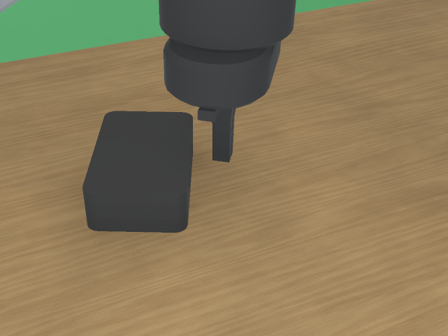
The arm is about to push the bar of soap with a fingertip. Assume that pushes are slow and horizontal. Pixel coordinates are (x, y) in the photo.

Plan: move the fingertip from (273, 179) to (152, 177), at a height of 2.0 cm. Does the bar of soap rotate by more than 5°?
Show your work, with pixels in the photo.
In the photo, it goes mostly left.
The center of mass is at (143, 167). Projected to the push's height, it's at (142, 156).
The push's line passes below the center of mass.
Pushing left, below the center of mass, turns it clockwise.
Answer: Yes
